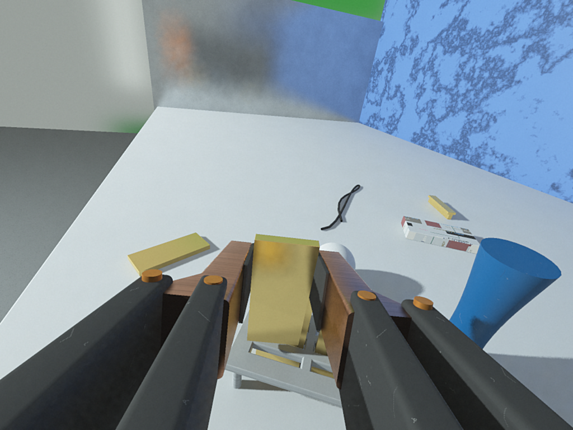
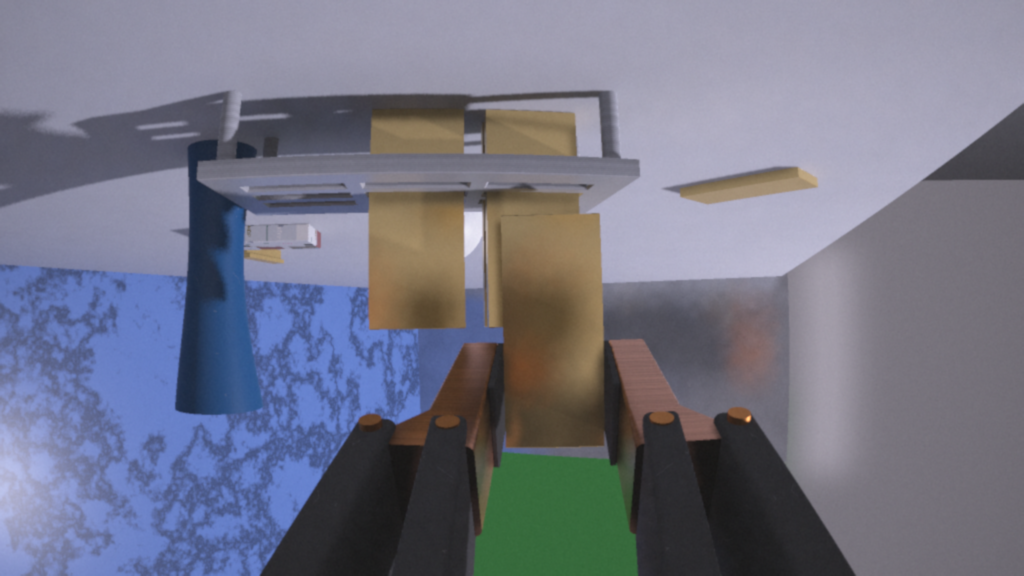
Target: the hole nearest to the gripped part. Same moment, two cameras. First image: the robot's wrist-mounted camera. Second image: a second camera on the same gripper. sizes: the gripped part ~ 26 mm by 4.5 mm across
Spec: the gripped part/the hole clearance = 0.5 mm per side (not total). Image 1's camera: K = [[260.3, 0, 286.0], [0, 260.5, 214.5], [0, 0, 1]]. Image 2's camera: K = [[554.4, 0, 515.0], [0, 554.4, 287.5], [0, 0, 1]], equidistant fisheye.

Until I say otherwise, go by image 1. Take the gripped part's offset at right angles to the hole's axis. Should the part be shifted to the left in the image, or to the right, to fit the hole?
It should be shifted to the right.
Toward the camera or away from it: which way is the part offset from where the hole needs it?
Away
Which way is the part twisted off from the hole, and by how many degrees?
Counterclockwise, 12.5°
